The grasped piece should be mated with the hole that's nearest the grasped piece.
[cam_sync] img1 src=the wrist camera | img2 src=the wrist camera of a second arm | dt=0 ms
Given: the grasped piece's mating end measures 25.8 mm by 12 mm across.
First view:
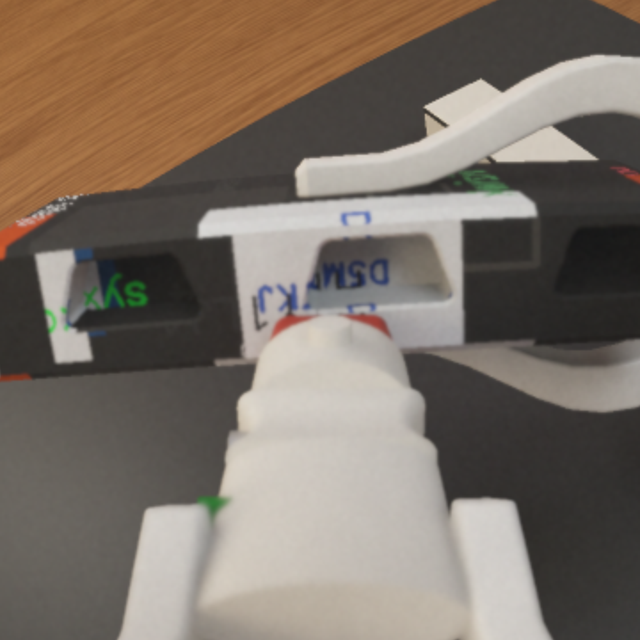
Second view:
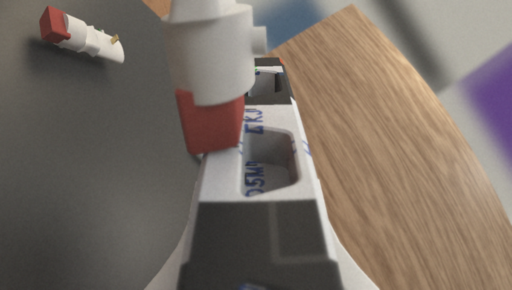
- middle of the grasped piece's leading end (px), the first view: (331, 345)
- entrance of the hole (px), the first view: (378, 273)
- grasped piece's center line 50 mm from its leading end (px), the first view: (331, 494)
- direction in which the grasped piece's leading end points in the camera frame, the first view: [0.01, -0.42, 0.91]
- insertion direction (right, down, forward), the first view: [0.01, -0.40, 0.92]
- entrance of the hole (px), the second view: (268, 154)
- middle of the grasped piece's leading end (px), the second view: (220, 126)
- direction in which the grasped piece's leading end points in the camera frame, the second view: [0.04, 0.81, 0.58]
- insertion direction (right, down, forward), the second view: [0.02, 0.81, 0.59]
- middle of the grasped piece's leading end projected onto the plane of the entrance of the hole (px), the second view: (221, 133)
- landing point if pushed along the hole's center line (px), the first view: (331, 340)

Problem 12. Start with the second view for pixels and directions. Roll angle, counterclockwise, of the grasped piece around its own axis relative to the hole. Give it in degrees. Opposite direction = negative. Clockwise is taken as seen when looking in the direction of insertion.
-3

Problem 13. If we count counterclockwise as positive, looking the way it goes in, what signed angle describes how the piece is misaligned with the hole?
-3°

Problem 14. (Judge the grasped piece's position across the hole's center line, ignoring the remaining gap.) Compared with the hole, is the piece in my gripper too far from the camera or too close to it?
It's too far from the camera.

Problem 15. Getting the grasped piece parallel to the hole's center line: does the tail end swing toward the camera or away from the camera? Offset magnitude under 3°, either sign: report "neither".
neither

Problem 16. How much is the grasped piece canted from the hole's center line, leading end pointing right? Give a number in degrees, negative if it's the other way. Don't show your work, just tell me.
1

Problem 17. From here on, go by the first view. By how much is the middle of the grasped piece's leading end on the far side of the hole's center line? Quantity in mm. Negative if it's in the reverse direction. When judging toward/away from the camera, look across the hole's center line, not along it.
11.9
